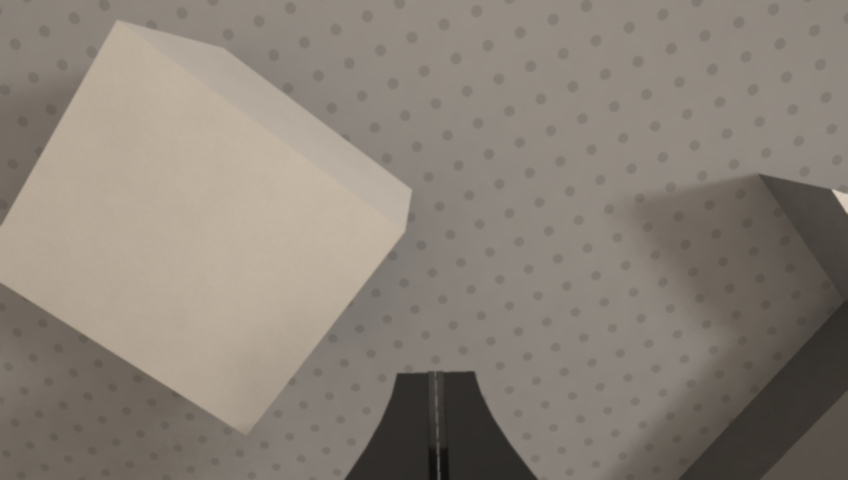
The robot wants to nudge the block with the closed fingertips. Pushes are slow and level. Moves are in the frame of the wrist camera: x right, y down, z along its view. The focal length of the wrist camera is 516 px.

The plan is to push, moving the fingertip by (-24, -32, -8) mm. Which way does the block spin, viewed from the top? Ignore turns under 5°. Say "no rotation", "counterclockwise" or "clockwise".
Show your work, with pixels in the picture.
The push goes from (436, 389) to (326, 252).
In the picture, it goes mostly up.
The center of mass is at (233, 221). Projected to the push's height, it's at (206, 238).
The push's line passes right of the center of mass.
Pushing up, right of the center of mass, turns it counterclockwise.
Answer: counterclockwise

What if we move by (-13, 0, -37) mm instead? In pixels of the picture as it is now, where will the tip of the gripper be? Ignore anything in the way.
(360, 454)

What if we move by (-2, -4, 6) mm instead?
(428, 364)

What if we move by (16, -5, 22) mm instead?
(492, 347)

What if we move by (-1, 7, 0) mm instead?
(431, 417)

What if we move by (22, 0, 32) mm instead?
(506, 357)

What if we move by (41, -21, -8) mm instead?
(623, 304)
